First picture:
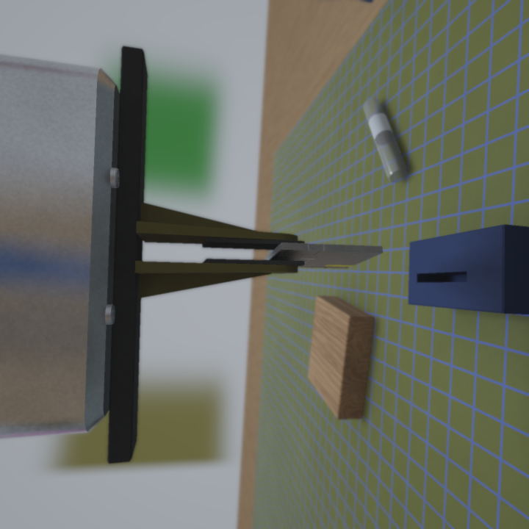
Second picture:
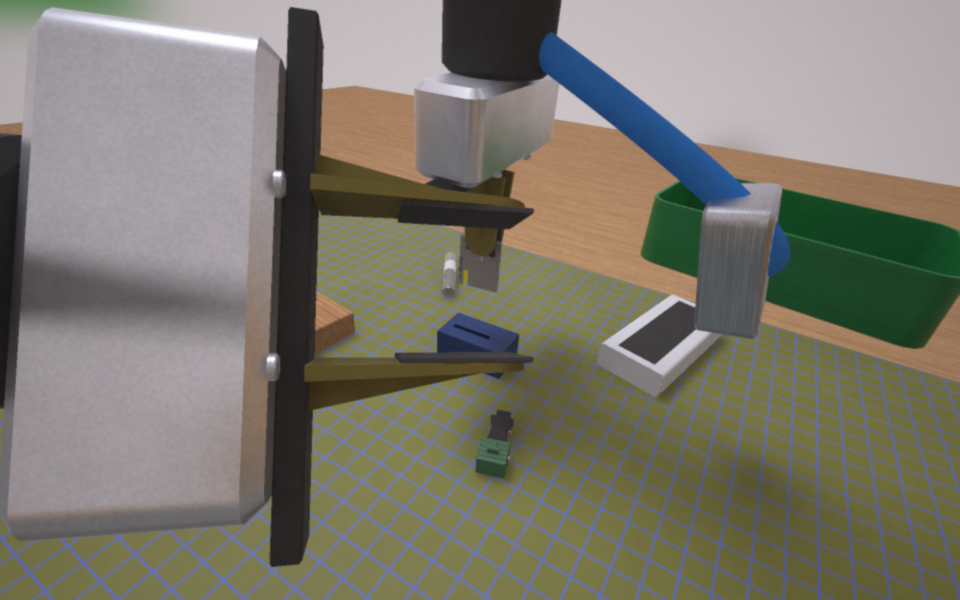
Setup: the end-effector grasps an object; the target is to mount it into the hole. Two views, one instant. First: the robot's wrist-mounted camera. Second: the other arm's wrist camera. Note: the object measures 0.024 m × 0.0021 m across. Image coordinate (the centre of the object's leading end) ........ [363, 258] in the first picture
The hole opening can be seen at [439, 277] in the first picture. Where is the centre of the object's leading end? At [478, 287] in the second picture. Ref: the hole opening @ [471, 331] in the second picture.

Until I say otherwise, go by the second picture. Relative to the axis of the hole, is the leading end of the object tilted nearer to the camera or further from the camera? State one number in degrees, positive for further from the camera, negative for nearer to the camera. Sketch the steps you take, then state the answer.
Leading end at [478, 287]
20 mm back along its center line: [480, 257]
If it were straight, that would be at [480, 256]
The difference has a component of 0.7 px nearer to the camera
At about 0.77 px/mm, that's 0.7 / 0.77 = 0.9 mm
Its back end leans asin(0.9 / 20) = 3° that way, so its leading end points further from the camera
=> 3

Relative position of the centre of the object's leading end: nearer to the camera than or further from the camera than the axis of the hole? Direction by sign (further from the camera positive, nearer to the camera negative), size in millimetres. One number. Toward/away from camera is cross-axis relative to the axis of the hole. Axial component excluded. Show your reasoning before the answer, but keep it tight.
The second picture: leading end at [478, 287], hole at [471, 331]
The first picture: leading end at [363, 258], hole at [439, 277]
Let g be the gap along the axis, d the offset away from the second picture's camera, and s the offset to the right in the second picture
s ≈ 2.2 mm
In the second picture it looks 26.3 mm out along the axis: 0.82 g + 0.57 d = 26.3
In the first picture it looks -4.8 mm across the axis (down is positive): -0.86 d - 0.51 s = -4.8
Solving: g = 29.1 mm, d = 4.3 mm
=> 4.3

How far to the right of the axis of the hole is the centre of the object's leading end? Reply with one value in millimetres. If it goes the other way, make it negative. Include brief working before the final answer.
Leading end at [478, 287], hole at [471, 331]
Gap along the axis ≈ 29.0 mm
Pushed straight in, it lands at [475, 327]
Its miss has a component of 3.5 px to the right
Scale that way ≈ 1.62 px/mm
Offset = 3.5 / 1.62 = 2.2 mm
=> 2.2

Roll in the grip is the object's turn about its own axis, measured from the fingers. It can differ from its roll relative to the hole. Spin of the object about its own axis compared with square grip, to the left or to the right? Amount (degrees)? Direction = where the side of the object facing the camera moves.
9° right

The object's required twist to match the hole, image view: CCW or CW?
CW

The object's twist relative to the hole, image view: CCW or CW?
CCW
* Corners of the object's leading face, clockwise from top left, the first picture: [346, 262], [382, 246], [383, 253], [347, 268]
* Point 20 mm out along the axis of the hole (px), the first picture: [387, 274]
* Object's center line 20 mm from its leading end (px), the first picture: [306, 256]
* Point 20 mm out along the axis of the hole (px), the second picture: [473, 303]
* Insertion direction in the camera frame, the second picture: [-0.06, 0.85, 0.52]
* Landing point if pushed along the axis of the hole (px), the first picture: [439, 263]

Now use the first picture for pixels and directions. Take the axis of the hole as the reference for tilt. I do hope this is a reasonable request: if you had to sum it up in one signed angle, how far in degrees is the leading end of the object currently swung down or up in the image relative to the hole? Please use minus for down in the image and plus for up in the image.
+2°
